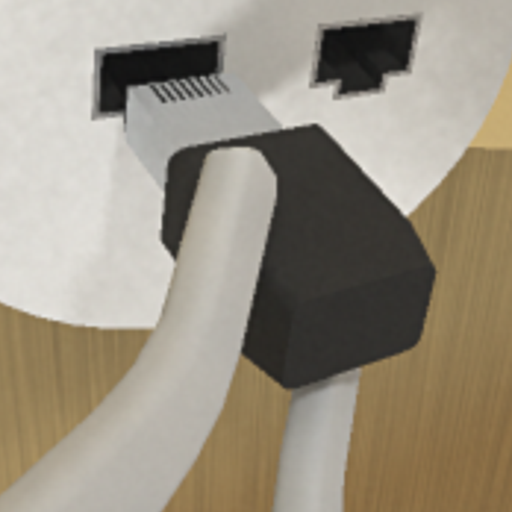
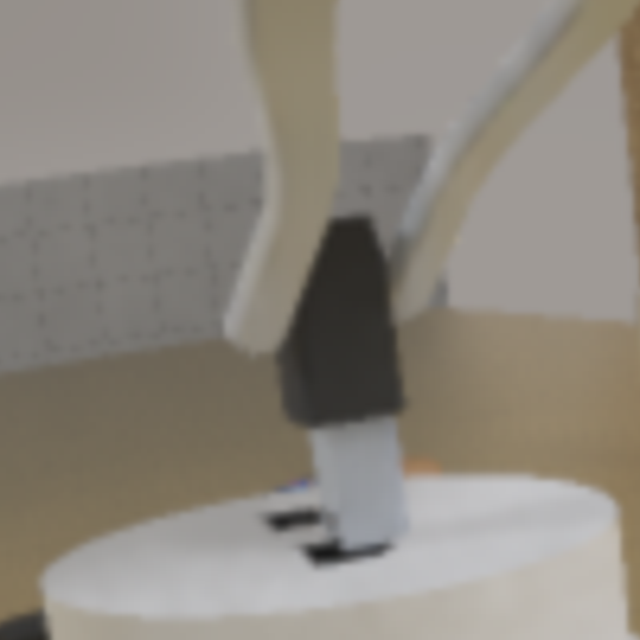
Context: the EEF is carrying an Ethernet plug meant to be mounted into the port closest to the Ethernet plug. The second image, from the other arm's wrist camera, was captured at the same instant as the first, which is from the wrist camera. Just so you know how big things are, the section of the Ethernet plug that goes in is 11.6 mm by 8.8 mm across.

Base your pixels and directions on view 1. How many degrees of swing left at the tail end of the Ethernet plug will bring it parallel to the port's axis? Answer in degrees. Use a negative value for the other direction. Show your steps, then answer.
Tip at (179, 104)
30 mm back along its center line: (314, 270)
If it were straight, that would be at (300, 277)
The difference has a component of 15.8 px right
At about 11.11 px/mm, that's 15.8 / 11.11 = 1.4 mm
Its tail end leans asin(1.4 / 30) = 3° that way, so its tip points left
Answer: +3

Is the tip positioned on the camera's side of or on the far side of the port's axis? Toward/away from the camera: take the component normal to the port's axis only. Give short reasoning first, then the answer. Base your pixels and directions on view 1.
View 1: tip at (179, 104), port at (160, 76)
View 2: tip at (362, 539), port at (338, 551)
Let g be the gap along the axis, d the offset away from view 1's camera, and s the offset to the right in view 1
s ≈ 0.0 mm
In view 1 it looks 3.6 mm out along the axis: 0.62 g + 0.78 d = 3.6
In view 2 it looks 1.0 mm out along the axis: 0.98 g + 0.14 d + 0.15 s = 1.0
Solving: g = 0.4 mm, d = 4.3 mm
Answer: Far side

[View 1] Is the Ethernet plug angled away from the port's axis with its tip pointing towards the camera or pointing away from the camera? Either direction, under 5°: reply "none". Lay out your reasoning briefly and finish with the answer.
If it were straight, the Ethernet plug would be seen about 40° from end-on
It's seen about 41° from end-on
Its tail end leans 41 - 40 = 1° away from the camera, so its tip points towards the camera
Answer: none
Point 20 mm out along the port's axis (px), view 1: (236, 185)
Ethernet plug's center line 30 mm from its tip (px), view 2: (326, 293)
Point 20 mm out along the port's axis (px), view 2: (317, 385)
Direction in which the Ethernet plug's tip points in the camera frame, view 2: [0.13, 0.97, 0.20]
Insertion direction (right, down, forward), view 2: [0.10, 0.97, 0.24]
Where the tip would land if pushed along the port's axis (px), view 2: (362, 543)
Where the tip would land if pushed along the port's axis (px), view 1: (177, 102)

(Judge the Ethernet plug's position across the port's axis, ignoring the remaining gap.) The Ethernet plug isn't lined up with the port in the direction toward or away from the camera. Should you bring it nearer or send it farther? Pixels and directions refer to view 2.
Nearer
